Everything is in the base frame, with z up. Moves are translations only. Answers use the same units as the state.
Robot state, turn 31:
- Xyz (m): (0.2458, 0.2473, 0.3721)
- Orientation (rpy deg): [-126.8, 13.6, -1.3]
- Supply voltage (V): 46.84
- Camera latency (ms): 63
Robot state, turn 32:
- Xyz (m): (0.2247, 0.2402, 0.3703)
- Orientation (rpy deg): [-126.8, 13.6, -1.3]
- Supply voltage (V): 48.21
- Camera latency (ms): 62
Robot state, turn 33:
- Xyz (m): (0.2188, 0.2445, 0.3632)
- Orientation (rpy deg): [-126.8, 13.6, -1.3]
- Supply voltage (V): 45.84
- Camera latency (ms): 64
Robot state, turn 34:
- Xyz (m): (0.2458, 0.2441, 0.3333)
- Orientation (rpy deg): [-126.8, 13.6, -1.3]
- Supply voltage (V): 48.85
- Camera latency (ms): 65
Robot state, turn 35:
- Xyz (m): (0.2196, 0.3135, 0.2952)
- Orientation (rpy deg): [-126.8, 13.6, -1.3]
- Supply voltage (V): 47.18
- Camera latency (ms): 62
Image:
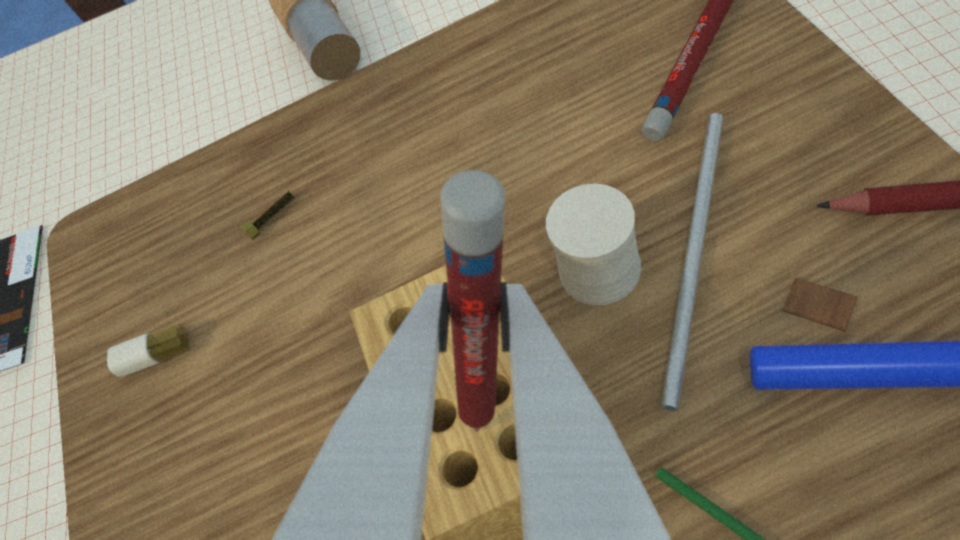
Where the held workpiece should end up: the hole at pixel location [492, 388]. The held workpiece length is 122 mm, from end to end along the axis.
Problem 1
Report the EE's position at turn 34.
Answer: (0.2458, 0.2441, 0.3333)
